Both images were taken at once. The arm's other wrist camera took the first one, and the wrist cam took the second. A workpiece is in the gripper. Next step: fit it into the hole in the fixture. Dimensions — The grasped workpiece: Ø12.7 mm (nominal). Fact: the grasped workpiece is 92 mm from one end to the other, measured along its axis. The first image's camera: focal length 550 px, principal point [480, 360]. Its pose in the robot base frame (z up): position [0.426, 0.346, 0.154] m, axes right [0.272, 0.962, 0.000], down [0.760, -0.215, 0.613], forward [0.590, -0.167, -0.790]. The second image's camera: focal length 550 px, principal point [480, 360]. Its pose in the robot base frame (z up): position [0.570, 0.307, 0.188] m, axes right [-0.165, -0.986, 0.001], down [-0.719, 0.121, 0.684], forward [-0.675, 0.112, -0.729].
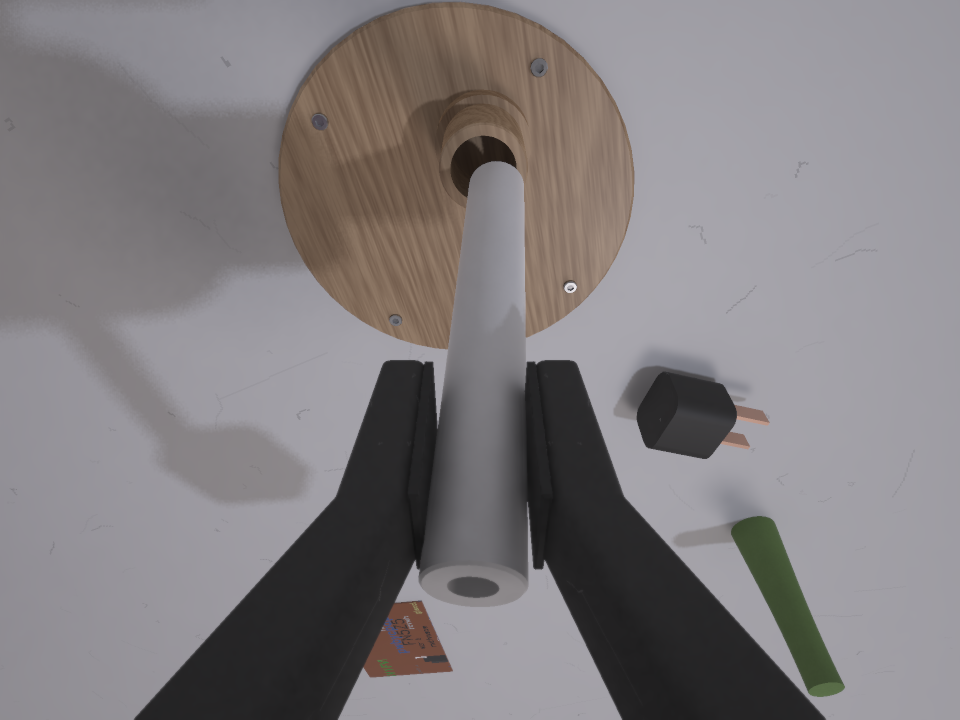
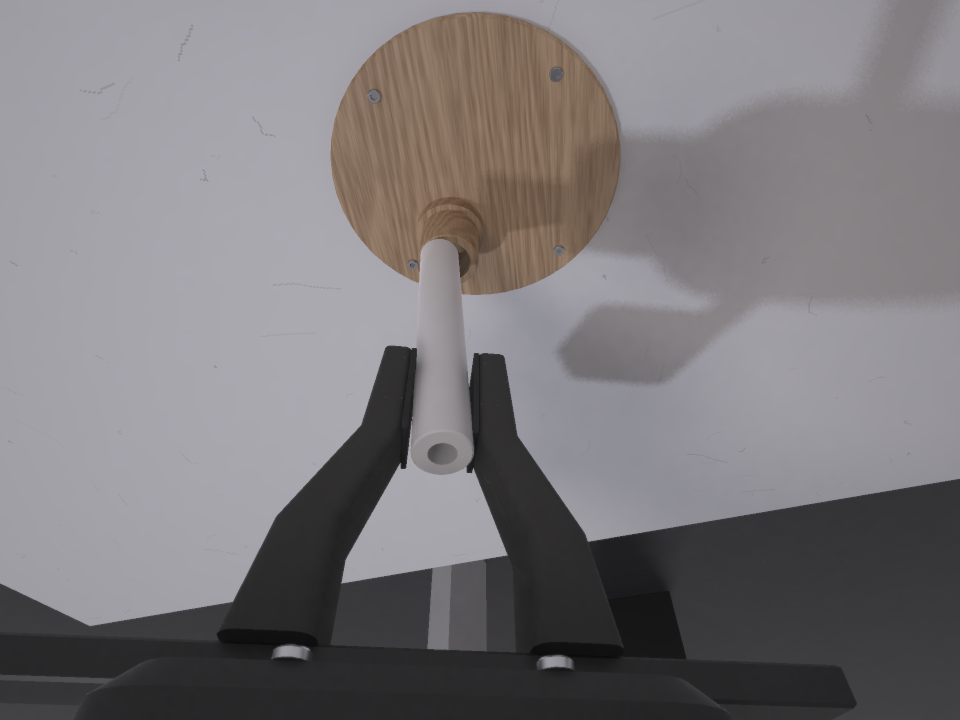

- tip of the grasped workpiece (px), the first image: [496, 187]
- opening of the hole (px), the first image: [483, 170]
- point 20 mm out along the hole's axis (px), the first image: [484, 203]
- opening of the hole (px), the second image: [448, 261]
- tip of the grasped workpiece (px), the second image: [439, 256]
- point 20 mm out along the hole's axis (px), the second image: [445, 296]
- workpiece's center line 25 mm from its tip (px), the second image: [440, 292]
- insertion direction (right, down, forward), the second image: [0.00, -0.68, 0.73]
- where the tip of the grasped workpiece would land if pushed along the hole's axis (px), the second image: [439, 252]
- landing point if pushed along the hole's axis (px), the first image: [496, 183]

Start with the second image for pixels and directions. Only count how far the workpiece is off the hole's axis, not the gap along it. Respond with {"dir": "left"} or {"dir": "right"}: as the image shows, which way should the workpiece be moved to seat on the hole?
{"dir": "right"}

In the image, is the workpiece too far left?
Yes

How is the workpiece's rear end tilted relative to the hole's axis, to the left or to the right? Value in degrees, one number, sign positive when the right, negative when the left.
3

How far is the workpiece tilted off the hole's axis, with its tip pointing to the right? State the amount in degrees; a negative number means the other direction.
-3

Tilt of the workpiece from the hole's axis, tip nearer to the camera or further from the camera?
further

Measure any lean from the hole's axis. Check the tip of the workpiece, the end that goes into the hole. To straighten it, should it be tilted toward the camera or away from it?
Toward the camera

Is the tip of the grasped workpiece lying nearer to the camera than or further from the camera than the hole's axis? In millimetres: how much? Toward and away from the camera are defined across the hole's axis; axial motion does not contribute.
nearer, 3.2 mm

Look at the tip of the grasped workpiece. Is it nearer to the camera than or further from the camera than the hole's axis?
nearer
